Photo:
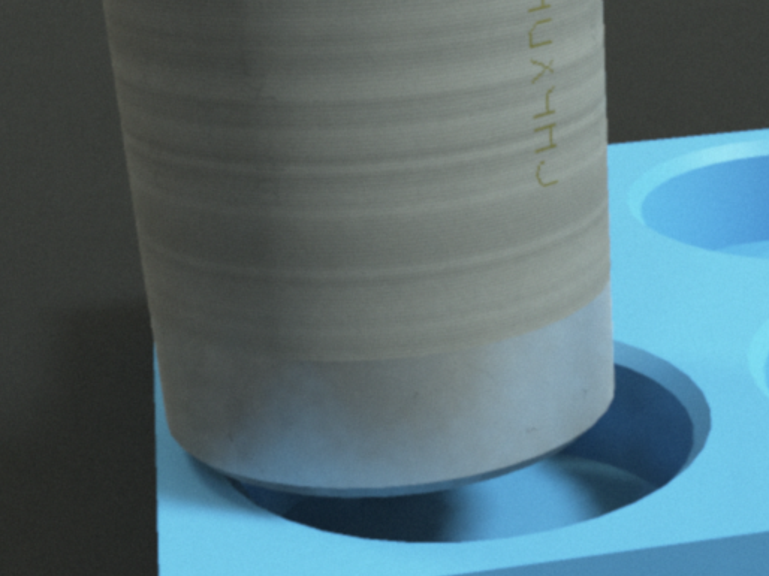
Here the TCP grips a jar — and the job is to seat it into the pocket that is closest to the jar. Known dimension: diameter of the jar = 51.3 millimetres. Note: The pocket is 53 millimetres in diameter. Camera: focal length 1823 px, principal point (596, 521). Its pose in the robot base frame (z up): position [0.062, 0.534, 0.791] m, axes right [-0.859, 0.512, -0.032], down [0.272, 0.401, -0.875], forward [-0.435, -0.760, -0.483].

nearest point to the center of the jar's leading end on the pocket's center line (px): (464, 411)
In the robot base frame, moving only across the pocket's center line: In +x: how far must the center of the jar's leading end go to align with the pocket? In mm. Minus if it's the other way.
-6.5
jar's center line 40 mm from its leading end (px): (362, 61)
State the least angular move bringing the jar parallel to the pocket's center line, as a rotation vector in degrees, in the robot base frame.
[-2, 1, 0]
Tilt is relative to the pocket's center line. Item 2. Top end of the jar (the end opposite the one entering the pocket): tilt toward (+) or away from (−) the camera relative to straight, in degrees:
-3°
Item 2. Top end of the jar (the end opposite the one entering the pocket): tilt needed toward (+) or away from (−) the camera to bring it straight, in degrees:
3°
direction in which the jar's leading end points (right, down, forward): [0.03, 0.90, 0.44]
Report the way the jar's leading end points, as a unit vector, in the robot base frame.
[0.02, 0.04, -1.00]
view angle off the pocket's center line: 64 degrees
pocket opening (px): (465, 421)
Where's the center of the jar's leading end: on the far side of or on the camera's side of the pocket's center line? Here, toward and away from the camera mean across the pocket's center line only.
far side
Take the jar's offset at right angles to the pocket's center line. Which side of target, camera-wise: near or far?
Far.
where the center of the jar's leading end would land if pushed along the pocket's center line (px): (394, 419)
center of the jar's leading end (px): (393, 409)
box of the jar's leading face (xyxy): [188, 337, 596, 496]
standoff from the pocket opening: 1.3 mm
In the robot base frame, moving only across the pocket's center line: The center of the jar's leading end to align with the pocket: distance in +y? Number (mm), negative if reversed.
+5.2
